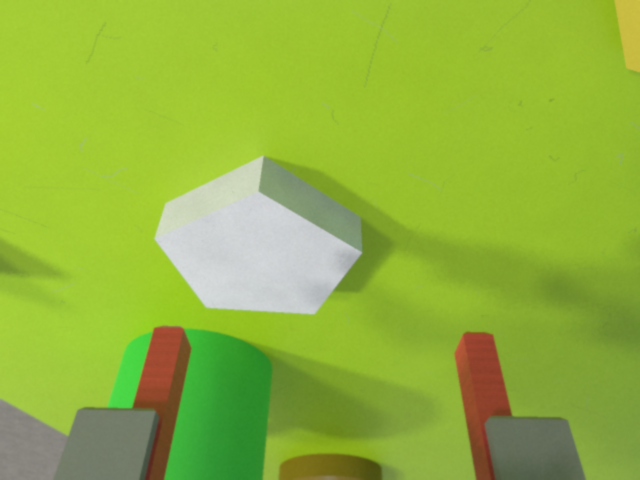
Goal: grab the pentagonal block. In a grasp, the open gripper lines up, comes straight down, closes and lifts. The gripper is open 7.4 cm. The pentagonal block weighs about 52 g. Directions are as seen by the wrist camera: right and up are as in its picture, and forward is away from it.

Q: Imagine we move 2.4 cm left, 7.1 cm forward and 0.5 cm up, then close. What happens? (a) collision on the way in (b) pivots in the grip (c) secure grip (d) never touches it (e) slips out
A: c

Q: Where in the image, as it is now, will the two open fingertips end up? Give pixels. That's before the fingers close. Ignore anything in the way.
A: (176, 288) and (352, 291)

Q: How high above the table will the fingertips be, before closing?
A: 0.8 cm
